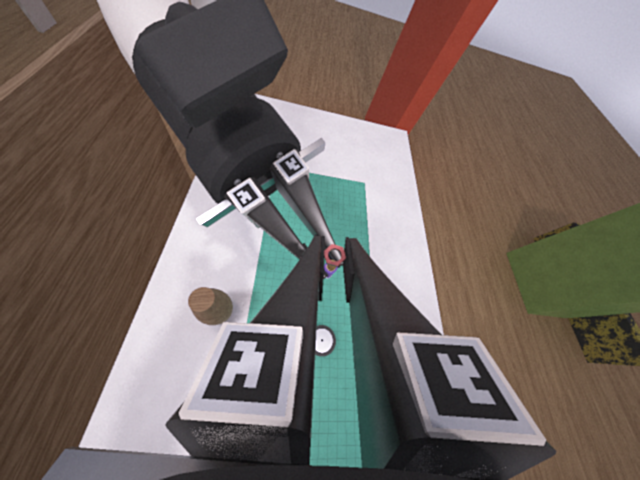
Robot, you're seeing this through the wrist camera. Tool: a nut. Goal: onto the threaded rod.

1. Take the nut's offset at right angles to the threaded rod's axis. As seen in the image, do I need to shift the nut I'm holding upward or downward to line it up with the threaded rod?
downward
